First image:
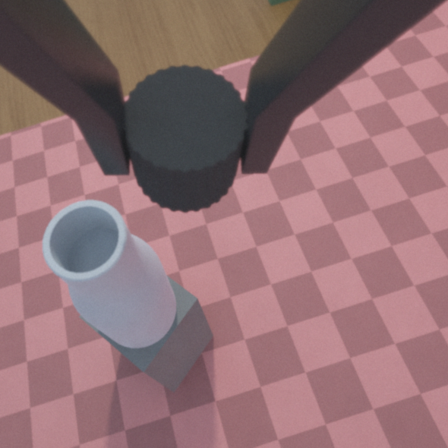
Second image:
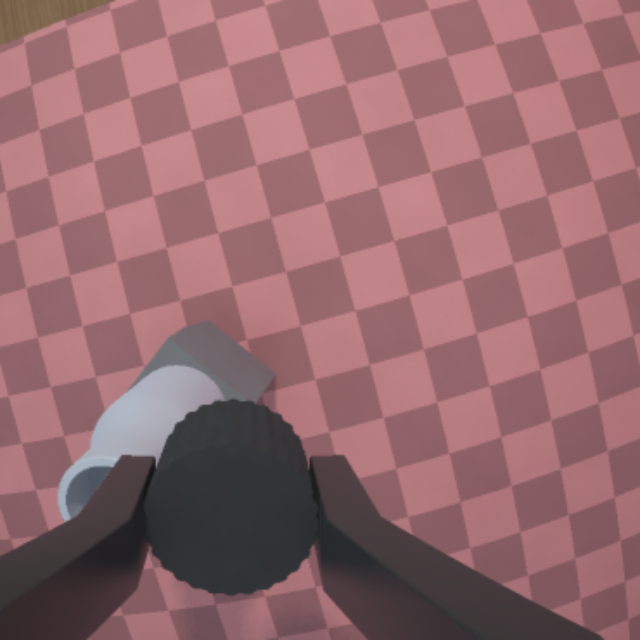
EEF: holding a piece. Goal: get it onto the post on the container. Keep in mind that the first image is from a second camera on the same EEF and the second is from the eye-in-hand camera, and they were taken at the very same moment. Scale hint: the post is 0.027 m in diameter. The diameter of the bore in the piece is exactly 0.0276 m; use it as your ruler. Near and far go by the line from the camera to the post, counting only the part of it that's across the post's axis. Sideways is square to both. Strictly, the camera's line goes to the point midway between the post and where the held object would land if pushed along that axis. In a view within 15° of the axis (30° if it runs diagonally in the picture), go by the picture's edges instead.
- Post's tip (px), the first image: [84, 238]
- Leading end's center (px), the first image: [185, 164]
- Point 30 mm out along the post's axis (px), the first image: [51, 196]
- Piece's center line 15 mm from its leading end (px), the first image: [184, 139]
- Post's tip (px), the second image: [107, 506]
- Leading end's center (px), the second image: [233, 466]
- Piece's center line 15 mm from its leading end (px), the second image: [232, 496]
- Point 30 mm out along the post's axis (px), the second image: [66, 559]
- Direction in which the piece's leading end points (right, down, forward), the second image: [0.00, -0.01, 1.00]
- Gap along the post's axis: 13.2 mm
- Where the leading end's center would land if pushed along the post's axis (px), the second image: [239, 448]
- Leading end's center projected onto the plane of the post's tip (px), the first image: [188, 184]

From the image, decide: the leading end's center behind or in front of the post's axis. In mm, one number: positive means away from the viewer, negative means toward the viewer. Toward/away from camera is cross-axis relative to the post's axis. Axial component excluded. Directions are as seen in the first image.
2.7

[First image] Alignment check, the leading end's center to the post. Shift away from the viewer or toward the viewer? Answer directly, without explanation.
Toward

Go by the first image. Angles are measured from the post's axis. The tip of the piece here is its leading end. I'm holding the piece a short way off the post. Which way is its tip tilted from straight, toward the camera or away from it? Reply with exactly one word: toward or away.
away

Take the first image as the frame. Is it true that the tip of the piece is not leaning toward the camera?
Yes

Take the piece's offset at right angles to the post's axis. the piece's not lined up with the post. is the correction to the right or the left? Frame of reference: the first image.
to the left

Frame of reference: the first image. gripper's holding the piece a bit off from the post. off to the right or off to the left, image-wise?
to the right

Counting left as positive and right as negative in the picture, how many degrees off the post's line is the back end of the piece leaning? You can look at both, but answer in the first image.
-3°

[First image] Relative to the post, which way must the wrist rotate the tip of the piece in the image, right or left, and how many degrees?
Right, 3 degrees
